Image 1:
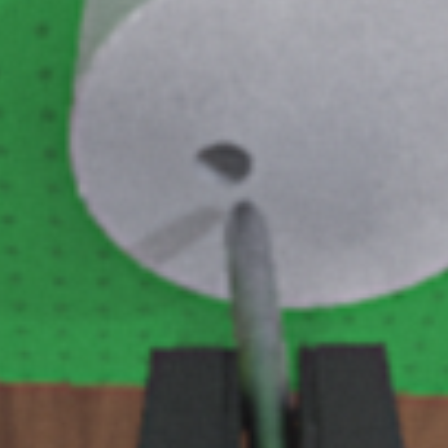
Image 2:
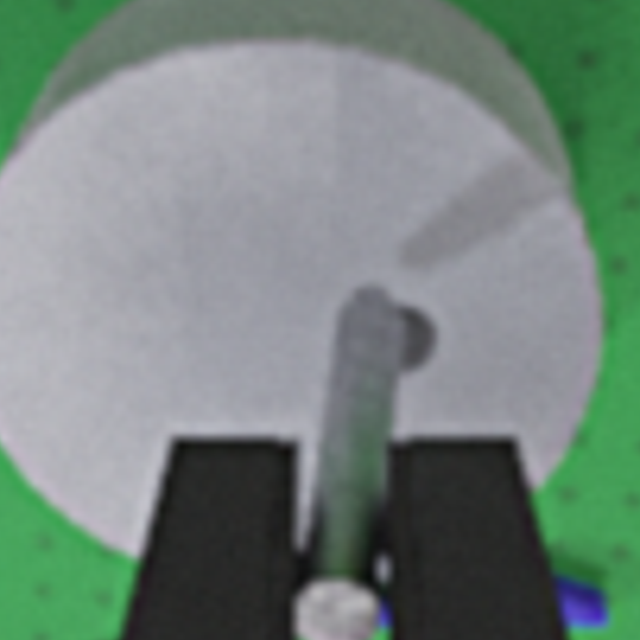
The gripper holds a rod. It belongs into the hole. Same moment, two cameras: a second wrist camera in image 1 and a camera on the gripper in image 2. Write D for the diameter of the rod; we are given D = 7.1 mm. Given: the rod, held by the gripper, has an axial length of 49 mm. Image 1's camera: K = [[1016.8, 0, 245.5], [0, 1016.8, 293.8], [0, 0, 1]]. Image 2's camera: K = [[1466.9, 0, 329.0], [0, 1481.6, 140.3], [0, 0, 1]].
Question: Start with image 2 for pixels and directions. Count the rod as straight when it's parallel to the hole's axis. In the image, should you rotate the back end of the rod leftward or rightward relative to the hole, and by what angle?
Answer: Rightward, 3°

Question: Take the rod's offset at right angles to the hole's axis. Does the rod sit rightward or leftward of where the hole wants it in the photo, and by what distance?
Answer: Leftward, 2.9 mm

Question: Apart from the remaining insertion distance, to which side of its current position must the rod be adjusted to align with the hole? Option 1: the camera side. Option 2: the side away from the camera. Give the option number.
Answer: 2

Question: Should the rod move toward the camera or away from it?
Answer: away

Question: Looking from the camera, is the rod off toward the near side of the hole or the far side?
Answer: Near side
